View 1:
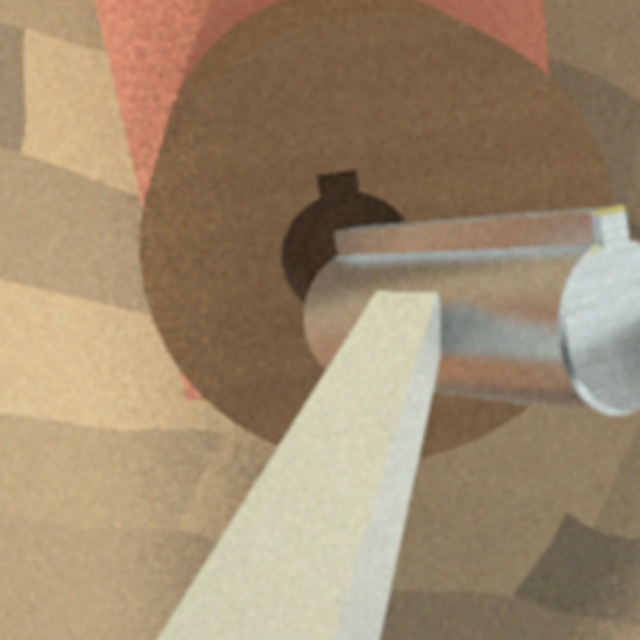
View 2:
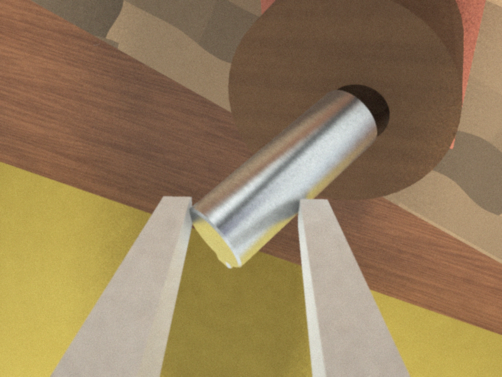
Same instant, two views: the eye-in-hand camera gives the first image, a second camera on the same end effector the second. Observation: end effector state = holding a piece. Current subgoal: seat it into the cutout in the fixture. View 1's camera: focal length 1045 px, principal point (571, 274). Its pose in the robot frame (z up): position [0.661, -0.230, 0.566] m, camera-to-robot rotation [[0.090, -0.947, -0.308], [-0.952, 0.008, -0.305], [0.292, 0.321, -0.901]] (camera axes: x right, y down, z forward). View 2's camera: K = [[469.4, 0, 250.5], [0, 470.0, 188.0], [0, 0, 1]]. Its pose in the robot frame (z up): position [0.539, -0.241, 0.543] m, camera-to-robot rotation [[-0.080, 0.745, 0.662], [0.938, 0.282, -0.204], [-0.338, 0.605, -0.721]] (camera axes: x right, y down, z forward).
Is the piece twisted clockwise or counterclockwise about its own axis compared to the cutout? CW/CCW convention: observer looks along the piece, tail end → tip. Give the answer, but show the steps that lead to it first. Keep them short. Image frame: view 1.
Across its tip, its midline runs from (349, 244) to (374, 387)
Matched to the cutout, that would run from (346, 245) to (378, 385)
So it's rolled about 3° clockwise
Answer: clockwise
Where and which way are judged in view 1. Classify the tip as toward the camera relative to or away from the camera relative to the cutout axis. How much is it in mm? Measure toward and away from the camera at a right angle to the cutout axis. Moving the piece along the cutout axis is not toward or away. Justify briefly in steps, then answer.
View 1: tip at (362, 316), cutout at (349, 255)
View 2: tip at (350, 117), cutout at (356, 114)
Let g be the gap along the axis, d the offset away from view 1's camera, and s the offset to the right in view 1
s ≈ -0.9 mm
In view 1 it looks 8.5 mm out along the axis: 0.32 g + 0.95 d + 0.01 s = 8.5
In view 2 it looks 1.4 mm out along the axis: 0.51 g - 0.8 d + 0.32 s = 1.4
Solving: g = 11.4 mm, d = 5.1 mm
Answer: away, 5.1 mm
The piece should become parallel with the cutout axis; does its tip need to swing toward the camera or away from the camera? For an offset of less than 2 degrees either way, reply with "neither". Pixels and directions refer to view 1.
toward
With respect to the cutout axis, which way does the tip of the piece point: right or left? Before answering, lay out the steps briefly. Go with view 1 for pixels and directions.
Tip at (362, 316)
50 mm back along its center line: (620, 325)
If it were straight, that would be at (420, 503)
The difference has a component of 248.7 px right
At about 10.01 px/mm, that's 248.7 / 10.01 = 24.8 mm
Its tail end leans asin(24.8 / 50) = 30° that way, so its tip points left
Answer: left
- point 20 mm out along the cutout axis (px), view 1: (364, 302)
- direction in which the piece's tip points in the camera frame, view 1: [-0.68, 0.01, 0.73]
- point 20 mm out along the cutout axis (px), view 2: (343, 150)
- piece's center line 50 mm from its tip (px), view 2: (216, 236)
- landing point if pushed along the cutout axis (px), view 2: (357, 98)
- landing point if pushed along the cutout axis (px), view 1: (353, 288)
